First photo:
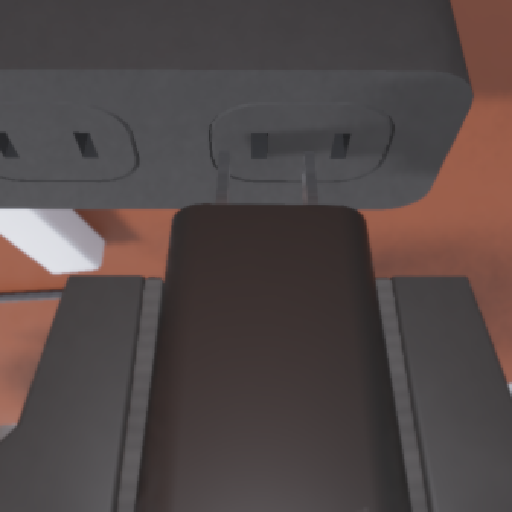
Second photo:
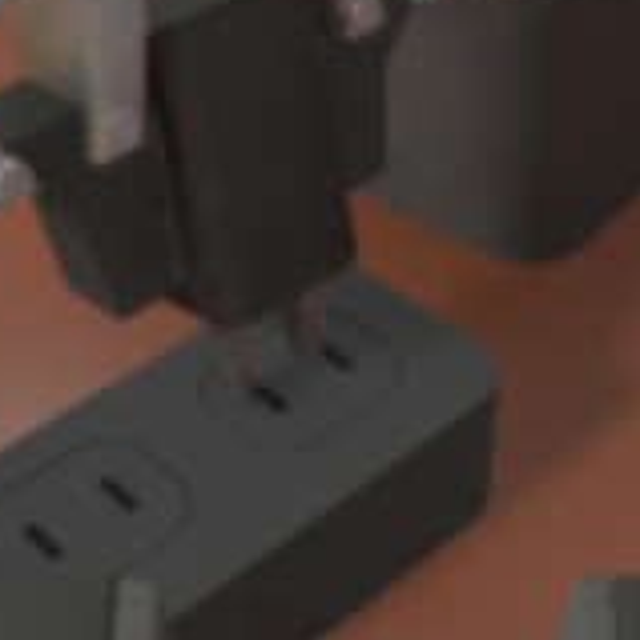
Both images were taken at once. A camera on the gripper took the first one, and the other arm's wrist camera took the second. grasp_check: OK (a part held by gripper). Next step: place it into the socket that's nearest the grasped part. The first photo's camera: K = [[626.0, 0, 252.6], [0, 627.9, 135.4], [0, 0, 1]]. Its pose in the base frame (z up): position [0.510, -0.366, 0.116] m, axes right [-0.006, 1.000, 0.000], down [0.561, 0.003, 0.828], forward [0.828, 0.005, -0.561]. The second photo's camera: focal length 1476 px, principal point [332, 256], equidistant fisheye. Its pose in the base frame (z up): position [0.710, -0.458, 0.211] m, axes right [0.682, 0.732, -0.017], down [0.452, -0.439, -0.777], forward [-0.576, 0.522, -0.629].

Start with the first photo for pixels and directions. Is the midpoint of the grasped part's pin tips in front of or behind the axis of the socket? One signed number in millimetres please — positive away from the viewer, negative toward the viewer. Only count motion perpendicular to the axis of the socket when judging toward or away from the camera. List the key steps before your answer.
The first photo: tip at [266, 163], socket at [299, 146]
The second photo: tip at [273, 378], socket at [302, 377]
Let g be the gap along the axis, d the offset away from the first photo's camera, and s the offset to the right in the first photo
s ≈ -5.3 mm
In the first photo it looks 2.4 mm out along the axis: 0.84 g + 0.54 d + 0.02 s = 2.4
In the second photo it looks 0.0 mm out along the axis: 0.72 g - 0.5 d + 0.48 s = 0.0
Solving: g = 3.2 mm, d = -0.4 mm
Answer: -0.4
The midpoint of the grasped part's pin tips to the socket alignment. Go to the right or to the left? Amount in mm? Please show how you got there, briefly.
Tip at [266, 163], socket at [299, 146]
Gap along the axis ≈ 3.2 mm
Pushed straight in, it lands at [265, 146]
Its miss has a component of 33.7 px to the left
Scale that way ≈ 6.39 px/mm
Offset = 33.7 / 6.39 = 5.3 mm
Answer: right, 5.3 mm
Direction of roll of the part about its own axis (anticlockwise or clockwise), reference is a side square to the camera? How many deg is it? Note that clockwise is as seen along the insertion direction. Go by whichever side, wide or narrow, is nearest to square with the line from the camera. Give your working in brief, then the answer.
Across its tip, its midline runs from [220, 163] to [312, 164]
Square to the camera, that would run from [220, 164] to [312, 163]
So it's rolled about 2° clockwise
Answer: clockwise, 2°
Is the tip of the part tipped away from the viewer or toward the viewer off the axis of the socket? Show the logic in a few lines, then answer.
If it were straight, the part would be seen about 58° from end-on
It's seen about 46° from end-on
Its back end leans 58 - 46 = 12° toward the viewer, so its tip points away from the viewer
Answer: away
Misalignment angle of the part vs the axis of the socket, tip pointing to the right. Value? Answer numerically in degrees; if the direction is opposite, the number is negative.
0
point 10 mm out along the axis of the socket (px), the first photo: [302, 203]
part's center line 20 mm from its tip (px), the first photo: [267, 273]
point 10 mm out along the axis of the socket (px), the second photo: [300, 326]
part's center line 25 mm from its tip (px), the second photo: [237, 227]
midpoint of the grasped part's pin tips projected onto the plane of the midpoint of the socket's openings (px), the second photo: [274, 394]
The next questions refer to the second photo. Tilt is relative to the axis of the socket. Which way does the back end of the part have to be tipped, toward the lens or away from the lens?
Toward the lens
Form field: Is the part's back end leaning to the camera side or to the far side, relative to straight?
The back end leans 10° to the far side.
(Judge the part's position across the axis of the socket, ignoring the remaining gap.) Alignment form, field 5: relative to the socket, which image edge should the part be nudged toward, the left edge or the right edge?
Right edge
